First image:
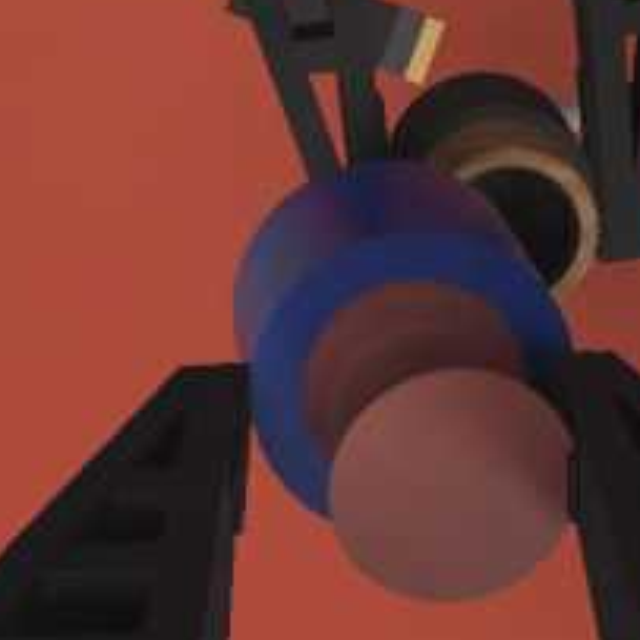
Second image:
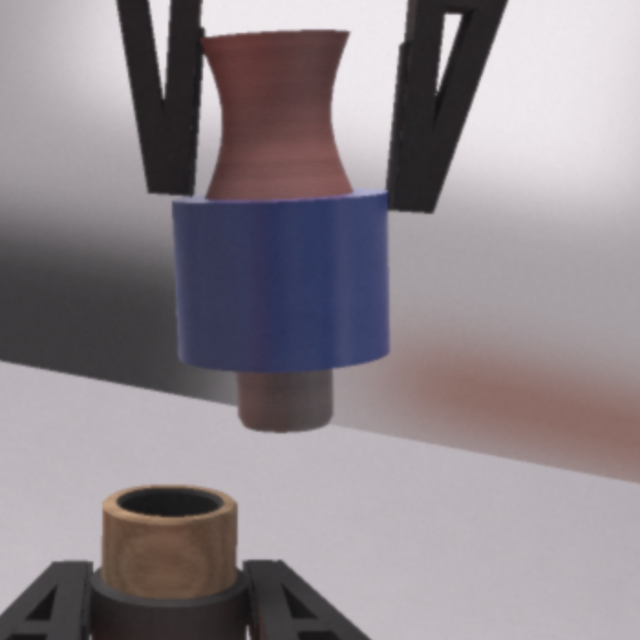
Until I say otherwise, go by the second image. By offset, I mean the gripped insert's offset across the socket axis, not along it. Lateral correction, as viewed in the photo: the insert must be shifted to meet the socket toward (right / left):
Left

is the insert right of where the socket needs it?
yes

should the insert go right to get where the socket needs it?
no

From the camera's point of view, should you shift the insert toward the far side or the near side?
The far side

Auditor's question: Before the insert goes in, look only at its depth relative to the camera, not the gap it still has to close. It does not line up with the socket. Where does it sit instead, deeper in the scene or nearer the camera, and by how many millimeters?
Nearer the camera, 1.3 mm

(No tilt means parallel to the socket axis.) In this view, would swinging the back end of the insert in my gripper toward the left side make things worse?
Yes

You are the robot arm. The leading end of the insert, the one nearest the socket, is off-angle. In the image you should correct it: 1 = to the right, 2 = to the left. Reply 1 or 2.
2
